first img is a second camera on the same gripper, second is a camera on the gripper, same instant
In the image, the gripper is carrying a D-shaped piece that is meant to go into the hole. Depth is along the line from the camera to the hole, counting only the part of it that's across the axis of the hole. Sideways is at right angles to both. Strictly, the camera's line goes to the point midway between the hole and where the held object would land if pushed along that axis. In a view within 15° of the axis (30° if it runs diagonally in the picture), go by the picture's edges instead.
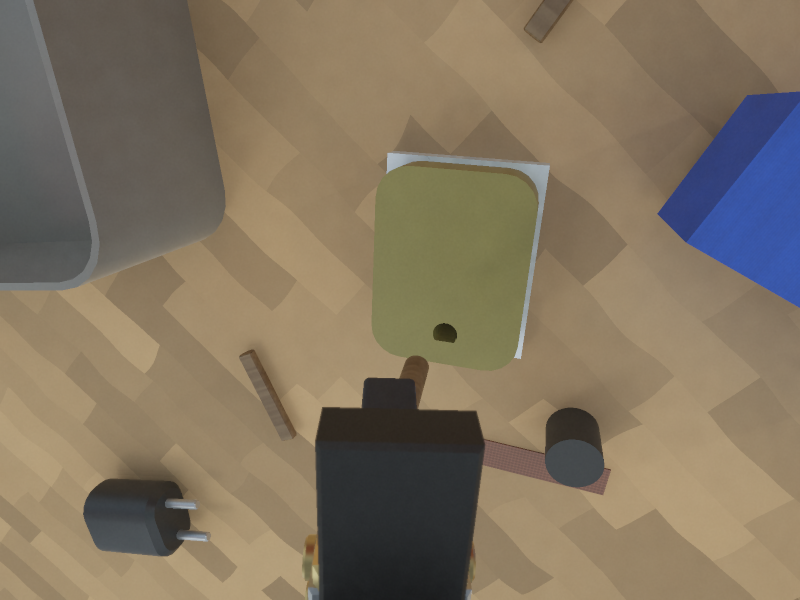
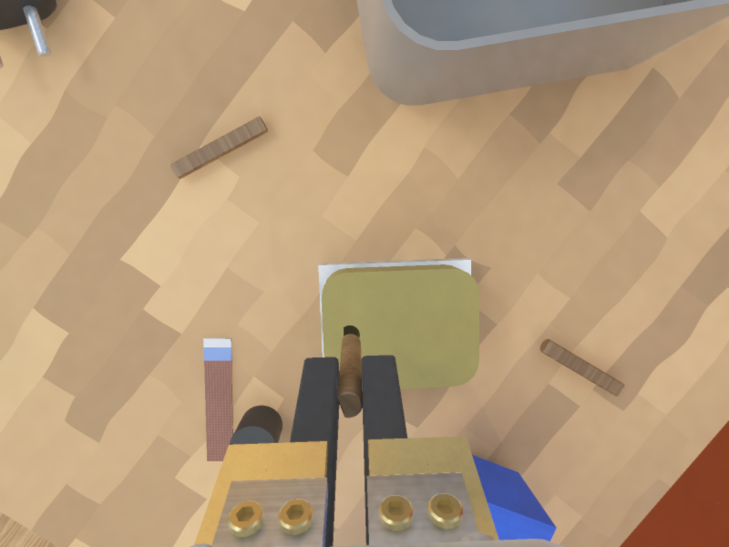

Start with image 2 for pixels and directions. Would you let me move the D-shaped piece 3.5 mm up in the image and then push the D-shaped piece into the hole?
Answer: Not yet. That move goes the wrong way. Tilt the D-shaped piece's tail end 5 degrees up in the image, pivoting on its leading end. Turn it 17 degrees clockwise, as seen from its tail end. Shift the D-shaped piece 3.5 mm down in the image. Then push it straight in.

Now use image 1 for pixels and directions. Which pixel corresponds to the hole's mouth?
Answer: (444, 334)

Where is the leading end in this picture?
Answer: (416, 365)

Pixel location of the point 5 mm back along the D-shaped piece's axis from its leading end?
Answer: (414, 374)

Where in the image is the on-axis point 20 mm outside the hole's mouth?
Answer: (432, 361)

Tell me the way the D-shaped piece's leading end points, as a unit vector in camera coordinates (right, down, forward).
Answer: [0.18, -0.38, 0.91]

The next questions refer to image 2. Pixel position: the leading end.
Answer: (350, 343)

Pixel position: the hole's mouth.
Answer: (349, 335)

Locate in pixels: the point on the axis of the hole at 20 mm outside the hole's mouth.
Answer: (350, 349)

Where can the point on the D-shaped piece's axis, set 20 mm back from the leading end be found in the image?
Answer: (349, 367)

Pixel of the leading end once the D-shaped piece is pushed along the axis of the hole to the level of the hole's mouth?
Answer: (349, 326)

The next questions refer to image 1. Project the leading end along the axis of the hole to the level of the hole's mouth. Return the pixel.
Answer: (434, 332)
